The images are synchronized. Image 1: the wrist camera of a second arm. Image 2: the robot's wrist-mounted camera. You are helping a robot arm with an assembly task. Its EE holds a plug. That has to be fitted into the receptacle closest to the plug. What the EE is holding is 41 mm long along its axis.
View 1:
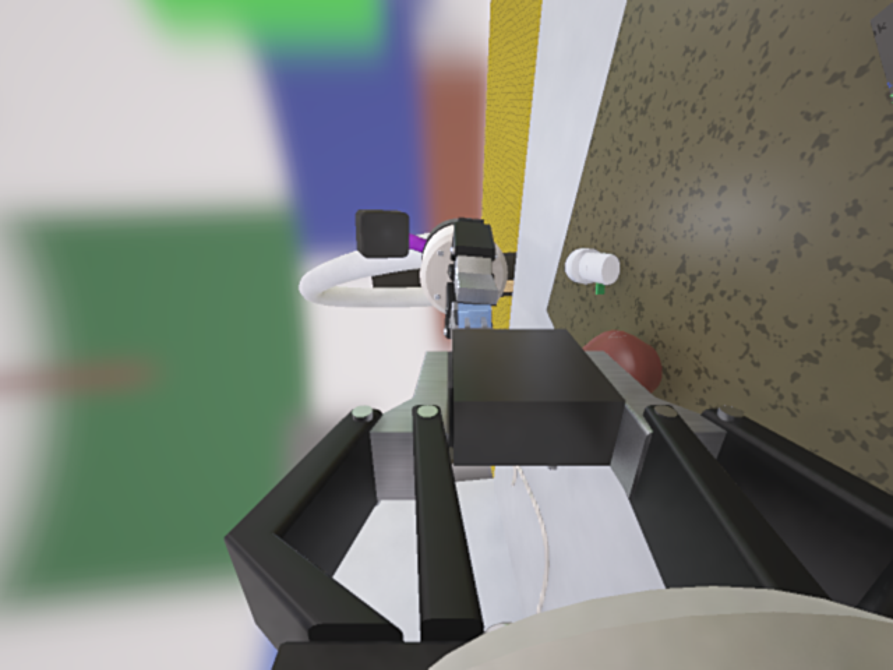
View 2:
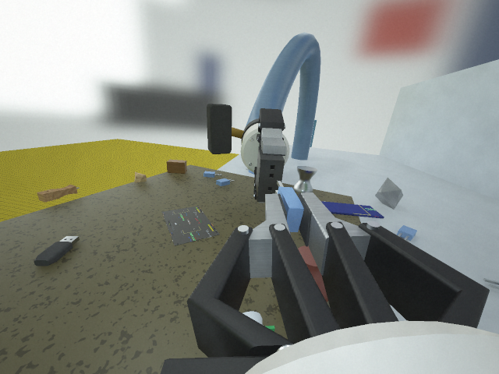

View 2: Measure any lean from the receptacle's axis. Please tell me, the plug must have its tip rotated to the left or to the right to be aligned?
To the right.
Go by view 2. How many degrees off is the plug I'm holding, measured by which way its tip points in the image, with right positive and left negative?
-4°
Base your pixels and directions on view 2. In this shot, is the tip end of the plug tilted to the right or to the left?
It's tilted to the left.
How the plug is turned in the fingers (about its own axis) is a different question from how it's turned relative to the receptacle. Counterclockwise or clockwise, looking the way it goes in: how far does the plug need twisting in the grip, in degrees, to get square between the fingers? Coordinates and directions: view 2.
counterclockwise, 8 degrees
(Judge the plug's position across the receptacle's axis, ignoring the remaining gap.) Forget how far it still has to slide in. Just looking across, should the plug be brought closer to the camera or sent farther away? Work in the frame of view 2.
closer
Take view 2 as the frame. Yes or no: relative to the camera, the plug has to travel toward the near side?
Yes
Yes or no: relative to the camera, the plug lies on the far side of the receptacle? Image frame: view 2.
Yes
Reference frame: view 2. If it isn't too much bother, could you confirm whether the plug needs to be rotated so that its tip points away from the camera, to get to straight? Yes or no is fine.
Yes
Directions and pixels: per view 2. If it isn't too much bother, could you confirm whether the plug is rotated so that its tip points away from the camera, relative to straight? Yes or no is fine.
No
